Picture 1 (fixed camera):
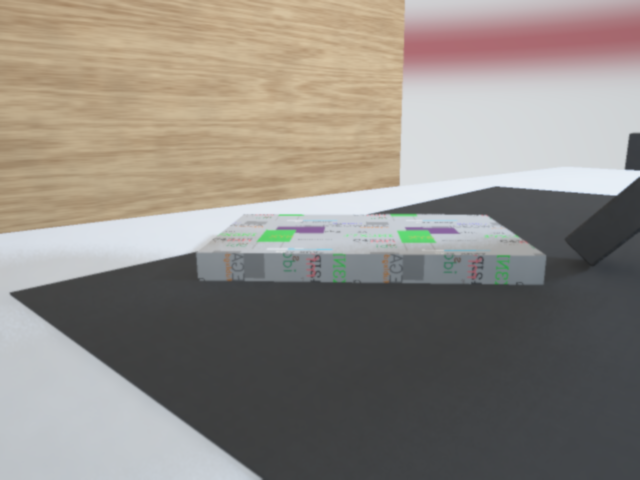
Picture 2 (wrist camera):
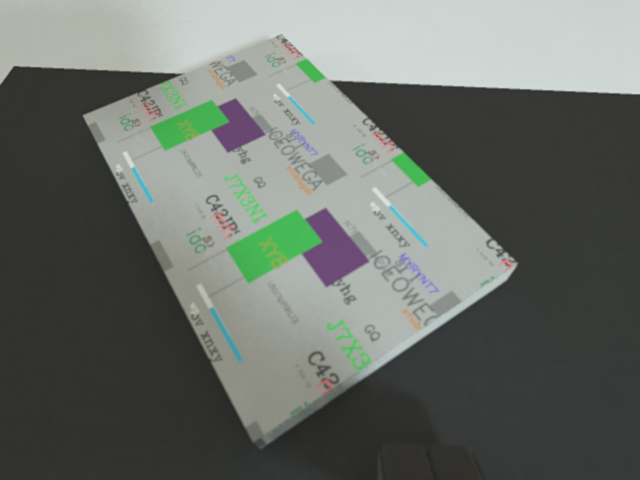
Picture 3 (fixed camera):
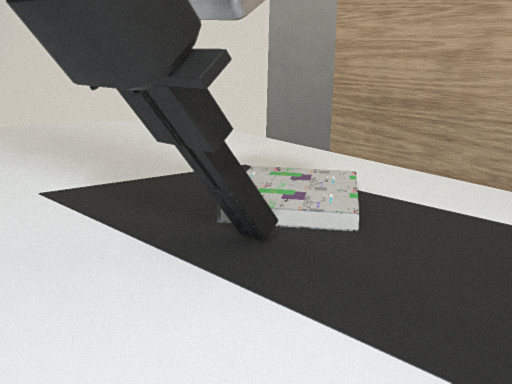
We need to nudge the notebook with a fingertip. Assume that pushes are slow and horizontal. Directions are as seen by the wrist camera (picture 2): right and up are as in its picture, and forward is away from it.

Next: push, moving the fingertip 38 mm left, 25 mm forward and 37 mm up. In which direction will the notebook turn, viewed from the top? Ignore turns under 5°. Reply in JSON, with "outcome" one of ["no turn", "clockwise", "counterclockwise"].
{"outcome": "clockwise"}
